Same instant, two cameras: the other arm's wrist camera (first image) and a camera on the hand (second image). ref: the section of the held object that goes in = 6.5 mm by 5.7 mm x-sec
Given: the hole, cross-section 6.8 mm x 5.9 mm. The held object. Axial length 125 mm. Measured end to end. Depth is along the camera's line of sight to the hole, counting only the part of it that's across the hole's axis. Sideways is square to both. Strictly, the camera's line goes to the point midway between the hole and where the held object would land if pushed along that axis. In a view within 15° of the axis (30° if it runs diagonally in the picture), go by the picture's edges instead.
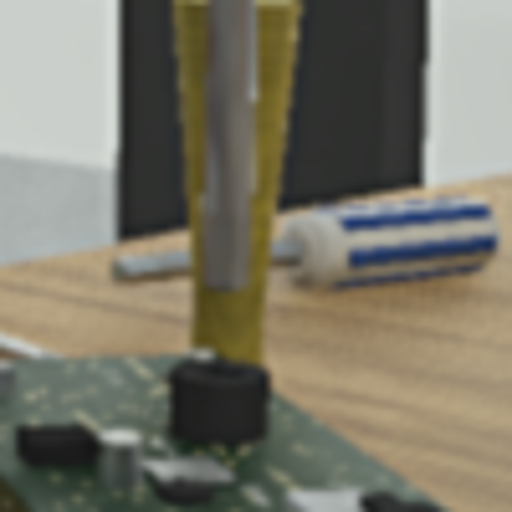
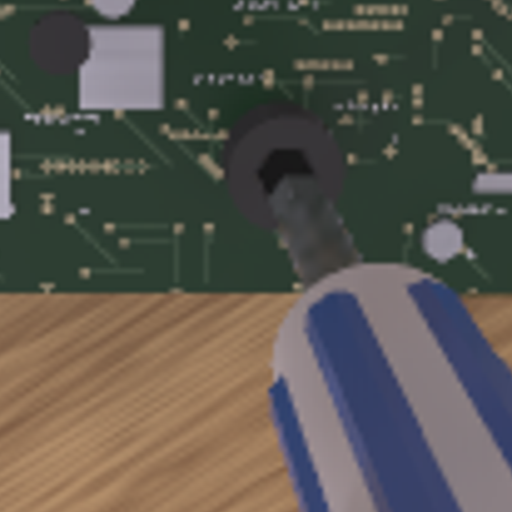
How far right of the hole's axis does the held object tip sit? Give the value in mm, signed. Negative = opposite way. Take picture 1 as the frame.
0.0

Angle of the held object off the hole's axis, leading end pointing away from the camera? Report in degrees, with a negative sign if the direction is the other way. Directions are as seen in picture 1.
0
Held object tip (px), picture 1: [224, 287]
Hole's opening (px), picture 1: [220, 370]
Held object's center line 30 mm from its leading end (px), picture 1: [230, 62]
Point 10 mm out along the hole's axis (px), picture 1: [224, 297]
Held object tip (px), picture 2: [297, 199]
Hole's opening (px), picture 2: [286, 175]
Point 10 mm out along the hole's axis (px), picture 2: [296, 196]
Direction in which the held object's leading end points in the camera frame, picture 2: [-0.01, -0.37, 0.93]
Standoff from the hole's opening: 11.4 mm
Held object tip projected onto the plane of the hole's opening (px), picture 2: [286, 175]
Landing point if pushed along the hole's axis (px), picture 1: [220, 370]
